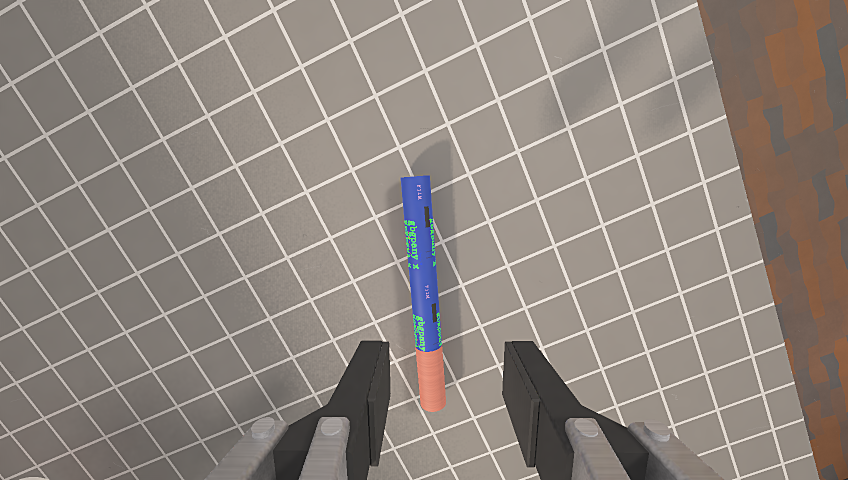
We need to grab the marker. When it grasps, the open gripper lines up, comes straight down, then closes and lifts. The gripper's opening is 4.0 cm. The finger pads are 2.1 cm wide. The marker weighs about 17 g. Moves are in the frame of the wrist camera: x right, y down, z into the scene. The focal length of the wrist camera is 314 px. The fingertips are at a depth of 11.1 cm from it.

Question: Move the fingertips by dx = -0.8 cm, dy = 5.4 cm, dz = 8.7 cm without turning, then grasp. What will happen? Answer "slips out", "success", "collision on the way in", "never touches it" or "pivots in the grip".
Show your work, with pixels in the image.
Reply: Open fingertips: [391, 396] and [455, 396]
Their height above the table: 0.7 cm
Way in: clear.
The fingers overlap it by 1.0 cm from their tips.
Width at the pads: 1.6 cm
Once gripped, the pads press on it head-on.
Weight: about 17 g
Center of mass: [424, 298], 6.4 cm horizontally from the middle of where it's gripped
The pads can hold that.
Answer: success

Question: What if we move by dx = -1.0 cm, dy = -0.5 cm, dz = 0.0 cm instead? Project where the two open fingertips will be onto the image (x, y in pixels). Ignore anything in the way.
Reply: [363, 354] and [475, 354]
